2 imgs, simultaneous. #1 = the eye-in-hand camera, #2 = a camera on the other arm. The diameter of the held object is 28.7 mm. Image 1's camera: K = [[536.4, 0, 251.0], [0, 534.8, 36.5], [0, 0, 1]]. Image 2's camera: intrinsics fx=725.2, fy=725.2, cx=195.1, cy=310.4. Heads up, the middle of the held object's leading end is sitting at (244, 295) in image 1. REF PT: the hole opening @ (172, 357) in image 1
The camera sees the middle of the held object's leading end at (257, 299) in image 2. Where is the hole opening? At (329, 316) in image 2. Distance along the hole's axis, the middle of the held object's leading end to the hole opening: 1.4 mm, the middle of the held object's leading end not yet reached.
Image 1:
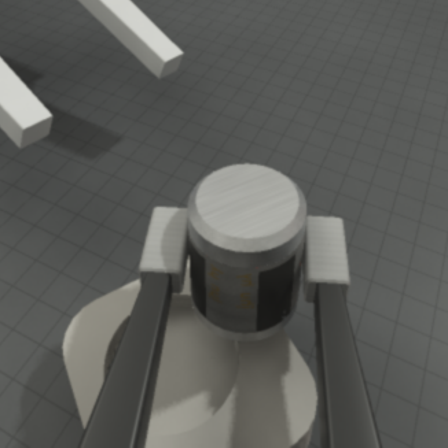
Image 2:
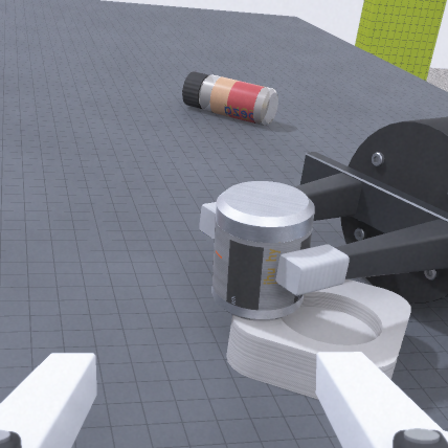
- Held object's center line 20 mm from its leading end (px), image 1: (246, 242)
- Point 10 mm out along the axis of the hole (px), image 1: (170, 335)
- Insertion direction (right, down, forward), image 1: [-0.03, 0.84, 0.54]
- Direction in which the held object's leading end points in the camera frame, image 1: [-0.03, 0.89, 0.45]
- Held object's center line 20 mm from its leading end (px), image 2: (261, 243)
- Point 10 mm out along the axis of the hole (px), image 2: (336, 288)
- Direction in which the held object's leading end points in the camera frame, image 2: [-0.03, 0.83, 0.55]
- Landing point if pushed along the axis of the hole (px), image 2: (256, 302)
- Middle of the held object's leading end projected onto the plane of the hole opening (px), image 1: (244, 298)
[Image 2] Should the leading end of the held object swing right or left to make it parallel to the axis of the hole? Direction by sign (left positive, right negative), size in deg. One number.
4
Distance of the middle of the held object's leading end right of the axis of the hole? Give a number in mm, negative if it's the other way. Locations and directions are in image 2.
-23.4
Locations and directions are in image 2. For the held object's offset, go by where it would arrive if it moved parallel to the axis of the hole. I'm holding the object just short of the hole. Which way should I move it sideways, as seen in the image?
Right.
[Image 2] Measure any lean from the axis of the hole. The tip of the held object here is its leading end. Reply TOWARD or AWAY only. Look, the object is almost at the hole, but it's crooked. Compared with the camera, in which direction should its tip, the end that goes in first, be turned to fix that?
TOWARD
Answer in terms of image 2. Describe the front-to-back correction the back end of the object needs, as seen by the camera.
Leaning away from the camera
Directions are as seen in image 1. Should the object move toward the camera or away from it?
toward
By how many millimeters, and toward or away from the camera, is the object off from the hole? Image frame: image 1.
14.2 mm away from the camera.
